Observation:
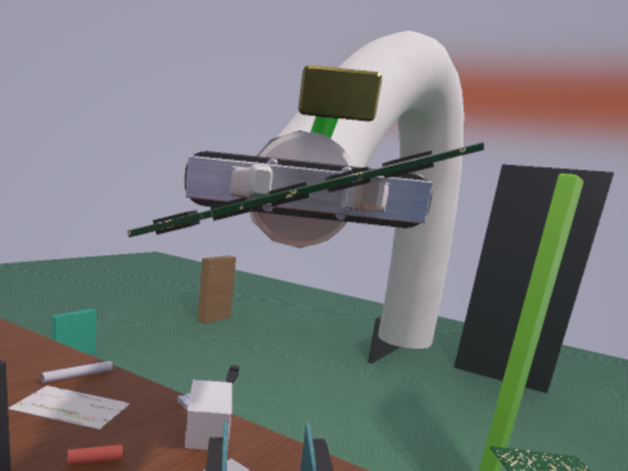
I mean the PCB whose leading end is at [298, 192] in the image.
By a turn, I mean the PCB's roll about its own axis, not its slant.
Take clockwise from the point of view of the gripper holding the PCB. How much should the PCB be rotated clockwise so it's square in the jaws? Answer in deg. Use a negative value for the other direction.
-19.4
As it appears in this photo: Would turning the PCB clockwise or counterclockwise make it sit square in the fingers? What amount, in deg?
19.4° clockwise
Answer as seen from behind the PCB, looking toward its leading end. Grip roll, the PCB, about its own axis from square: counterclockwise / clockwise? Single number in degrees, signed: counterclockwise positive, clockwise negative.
-19.4
